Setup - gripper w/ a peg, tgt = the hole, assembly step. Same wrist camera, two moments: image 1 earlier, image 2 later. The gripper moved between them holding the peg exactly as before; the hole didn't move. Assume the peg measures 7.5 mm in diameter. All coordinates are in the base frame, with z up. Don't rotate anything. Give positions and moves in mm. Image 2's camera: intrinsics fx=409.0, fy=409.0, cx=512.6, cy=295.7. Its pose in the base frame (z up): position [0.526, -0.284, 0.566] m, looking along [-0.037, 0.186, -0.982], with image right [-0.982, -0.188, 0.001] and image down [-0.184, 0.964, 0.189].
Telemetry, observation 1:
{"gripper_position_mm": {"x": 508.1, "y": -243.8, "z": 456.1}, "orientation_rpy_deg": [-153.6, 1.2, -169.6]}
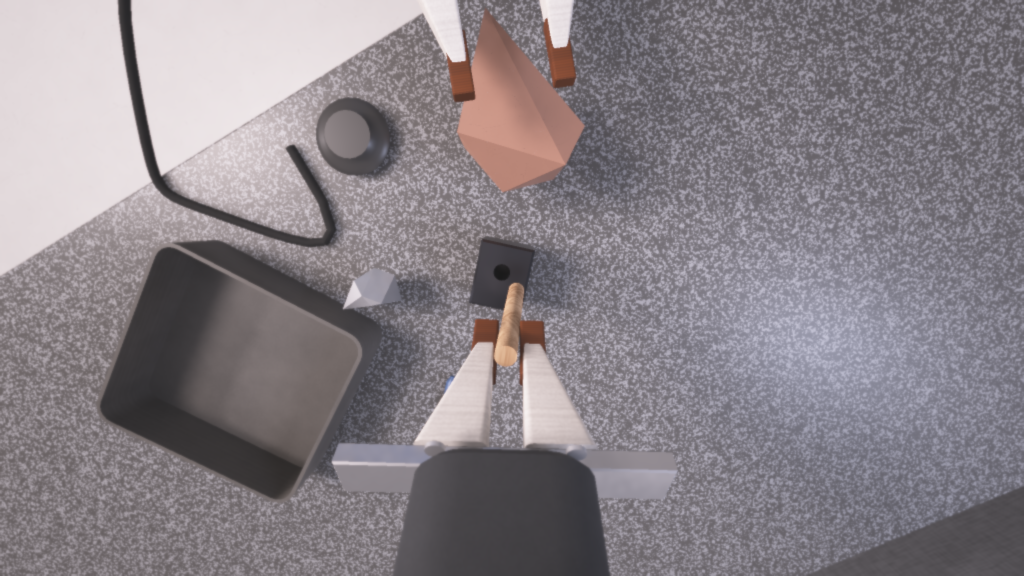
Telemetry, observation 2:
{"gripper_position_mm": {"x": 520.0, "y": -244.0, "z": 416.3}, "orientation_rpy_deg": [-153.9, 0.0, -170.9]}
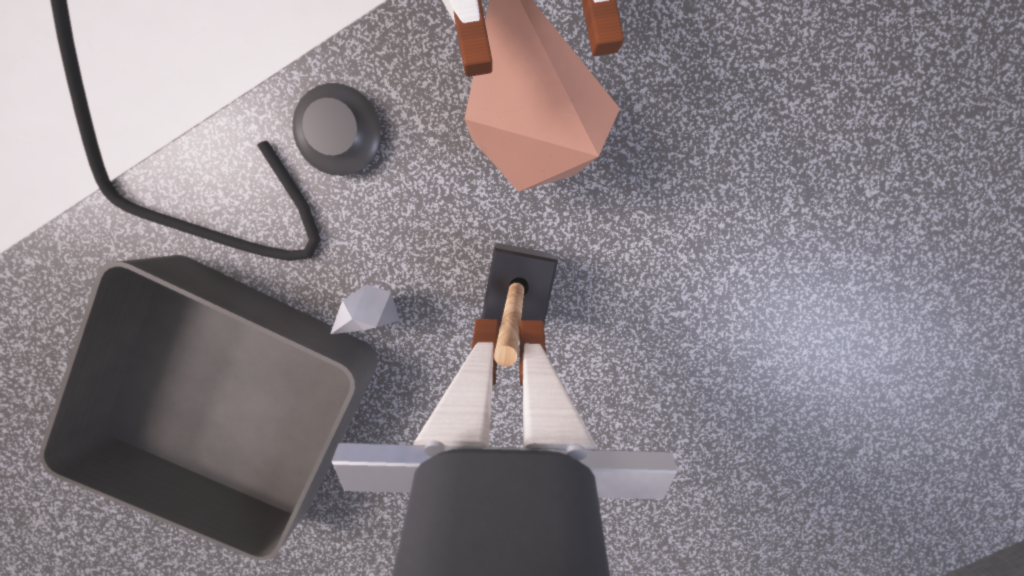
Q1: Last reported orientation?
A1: [-153.9, 0.0, -170.9]
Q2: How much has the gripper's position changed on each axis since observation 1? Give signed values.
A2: {"x": 11.9, "y": -0.2, "z": -39.8}
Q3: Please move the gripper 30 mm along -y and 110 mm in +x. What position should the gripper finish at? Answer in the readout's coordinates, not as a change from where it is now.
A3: {"x": 630.0, "y": -274.0, "z": 416.3}
